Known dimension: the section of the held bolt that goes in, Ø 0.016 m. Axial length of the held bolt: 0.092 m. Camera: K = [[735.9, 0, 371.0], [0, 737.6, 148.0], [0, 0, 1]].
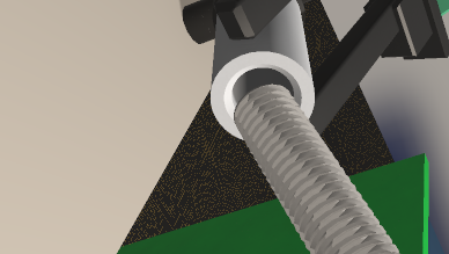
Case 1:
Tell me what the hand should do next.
Swing the held bolt's tail end 20.5° left and 12.1° closer to the camera, pivoting on its tip. Move the held bolt 6.9 mm farther from the camera. Then guide it straight in.
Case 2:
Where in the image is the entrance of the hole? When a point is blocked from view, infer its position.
(263, 99)
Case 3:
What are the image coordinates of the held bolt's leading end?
(262, 108)
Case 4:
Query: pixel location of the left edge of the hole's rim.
(231, 100)
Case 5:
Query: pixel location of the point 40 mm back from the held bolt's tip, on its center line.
(333, 220)
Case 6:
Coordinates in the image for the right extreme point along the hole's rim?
(294, 97)
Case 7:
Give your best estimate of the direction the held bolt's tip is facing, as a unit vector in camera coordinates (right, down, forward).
[-0.47, -0.63, 0.61]
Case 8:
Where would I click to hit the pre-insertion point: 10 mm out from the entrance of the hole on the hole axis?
(264, 117)
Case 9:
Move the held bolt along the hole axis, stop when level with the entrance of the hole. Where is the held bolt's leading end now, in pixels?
(261, 76)
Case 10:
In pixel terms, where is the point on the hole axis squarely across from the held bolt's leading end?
(264, 132)
